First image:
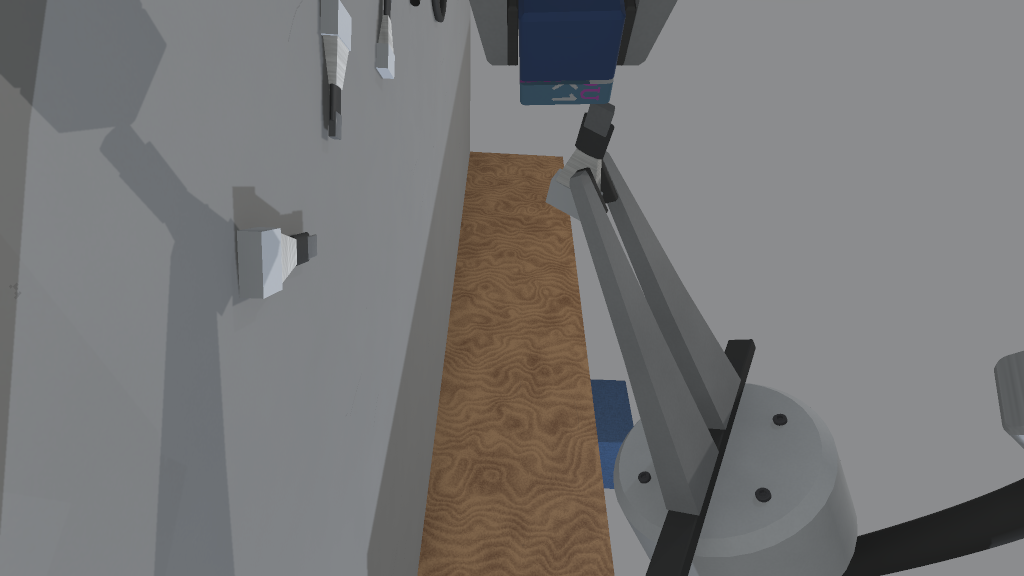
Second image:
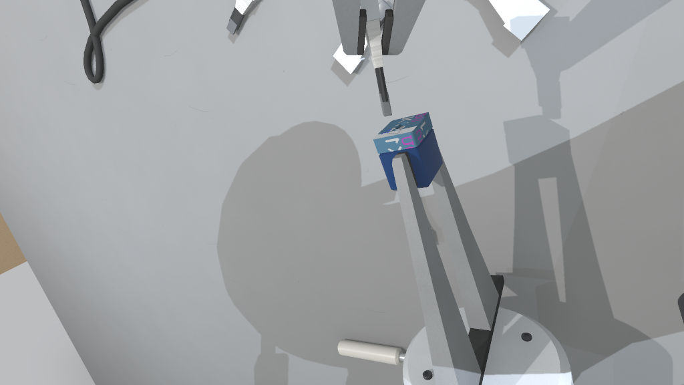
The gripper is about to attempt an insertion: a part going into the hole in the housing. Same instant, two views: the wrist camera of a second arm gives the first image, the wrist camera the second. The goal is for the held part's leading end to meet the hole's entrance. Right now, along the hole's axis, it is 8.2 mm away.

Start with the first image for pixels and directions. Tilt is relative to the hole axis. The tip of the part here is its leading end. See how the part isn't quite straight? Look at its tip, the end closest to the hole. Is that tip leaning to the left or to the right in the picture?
Right
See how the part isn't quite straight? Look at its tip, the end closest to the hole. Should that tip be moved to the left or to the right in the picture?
Left
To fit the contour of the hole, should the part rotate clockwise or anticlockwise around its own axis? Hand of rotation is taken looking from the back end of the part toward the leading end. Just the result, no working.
clockwise
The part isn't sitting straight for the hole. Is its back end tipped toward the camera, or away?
Toward
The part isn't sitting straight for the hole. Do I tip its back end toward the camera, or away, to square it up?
Away
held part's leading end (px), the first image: x=604, y=104
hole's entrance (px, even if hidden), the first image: x=563, y=77
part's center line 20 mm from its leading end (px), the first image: x=586, y=159
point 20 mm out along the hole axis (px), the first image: x=559, y=132
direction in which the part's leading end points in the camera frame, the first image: [0.11, -0.49, -0.87]
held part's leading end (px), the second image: x=387, y=115
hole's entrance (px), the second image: x=401, y=125
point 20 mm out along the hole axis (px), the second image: x=385, y=76
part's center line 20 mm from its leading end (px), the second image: x=377, y=58
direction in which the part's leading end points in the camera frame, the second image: [0.22, 0.93, 0.31]
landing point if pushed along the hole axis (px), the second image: x=394, y=135
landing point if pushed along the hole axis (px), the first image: x=608, y=80
